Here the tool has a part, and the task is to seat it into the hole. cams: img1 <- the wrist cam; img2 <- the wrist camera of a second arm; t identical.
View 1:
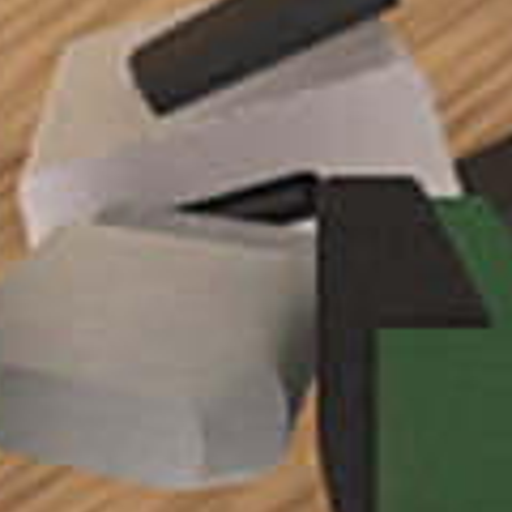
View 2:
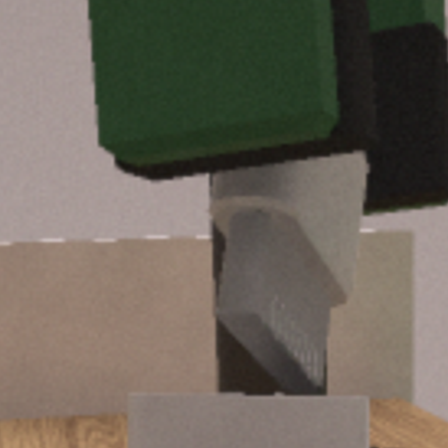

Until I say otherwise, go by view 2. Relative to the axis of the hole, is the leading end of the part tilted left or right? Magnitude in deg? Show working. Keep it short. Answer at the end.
Leading end at (271, 356)
20 mm back along its center line: (292, 197)
If it were straight, that would be at (273, 179)
The difference has a component of 19.8 px right
At about 8.67 px/mm, that's 19.8 / 8.67 = 2.3 mm
Its tail end leans asin(2.3 / 20) = 7° that way, so its leading end points left
Final answer: Left, 7°
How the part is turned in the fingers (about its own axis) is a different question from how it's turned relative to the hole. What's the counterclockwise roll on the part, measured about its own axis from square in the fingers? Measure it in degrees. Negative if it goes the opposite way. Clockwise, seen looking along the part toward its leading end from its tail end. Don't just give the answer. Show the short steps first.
Across its leading end, its midline runs from (251, 356) to (292, 356)
Square in the fingers, that would run from (251, 356) to (292, 356)
So it's rolled about 0°
Final answer: 0
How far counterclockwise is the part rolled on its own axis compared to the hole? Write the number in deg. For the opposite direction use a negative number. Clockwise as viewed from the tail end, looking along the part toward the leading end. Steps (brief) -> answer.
Across its leading end, its midline runs from (251, 356) to (292, 356)
Matched to the hole, that would run from (250, 354) to (293, 358)
So it's rolled about 16° clockwise
Final answer: -16
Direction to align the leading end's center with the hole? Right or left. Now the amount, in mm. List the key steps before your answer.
Leading end at (271, 356), hole at (272, 395)
Gap along the axis ≈ 4.4 mm
Pushed straight in, it lands at (271, 395)
Its miss has a component of 1.1 px left
Scale that way ≈ 8.8 px/mm
Offset = 1.1 / 8.8 = 0.1 mm
Final answer: Right, 0.1 mm
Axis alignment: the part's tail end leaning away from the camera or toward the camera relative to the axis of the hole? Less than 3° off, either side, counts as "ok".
Away
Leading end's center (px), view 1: (214, 240)
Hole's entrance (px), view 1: (212, 222)
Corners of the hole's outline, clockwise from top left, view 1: (90, 231), (320, 165), (334, 213), (104, 279)
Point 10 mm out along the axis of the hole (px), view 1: (216, 262)
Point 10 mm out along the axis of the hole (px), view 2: (273, 306)
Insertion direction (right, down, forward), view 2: [-0.01, 1.00, 0.04]
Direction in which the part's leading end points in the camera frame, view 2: [-0.13, 0.96, -0.26]
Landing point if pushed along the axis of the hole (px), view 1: (212, 223)
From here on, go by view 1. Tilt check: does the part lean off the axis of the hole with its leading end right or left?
Right
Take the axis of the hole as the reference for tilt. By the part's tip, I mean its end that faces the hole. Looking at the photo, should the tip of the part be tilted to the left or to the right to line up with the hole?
To the left.
